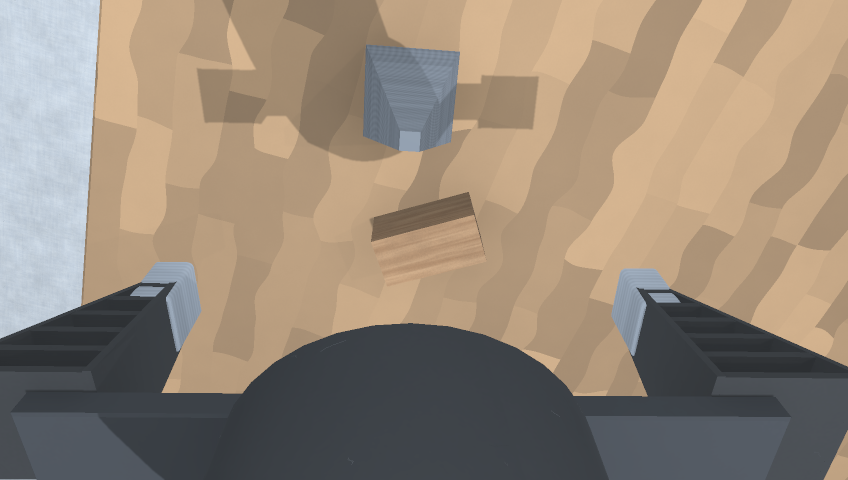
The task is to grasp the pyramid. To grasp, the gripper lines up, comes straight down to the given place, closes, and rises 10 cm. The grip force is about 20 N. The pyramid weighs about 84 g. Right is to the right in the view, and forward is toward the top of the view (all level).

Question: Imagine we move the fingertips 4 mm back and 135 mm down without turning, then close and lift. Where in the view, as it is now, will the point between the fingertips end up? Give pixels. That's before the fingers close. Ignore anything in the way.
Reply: (410, 144)

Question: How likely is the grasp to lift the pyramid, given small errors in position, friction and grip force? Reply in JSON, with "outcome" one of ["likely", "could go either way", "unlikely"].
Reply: {"outcome": "likely"}
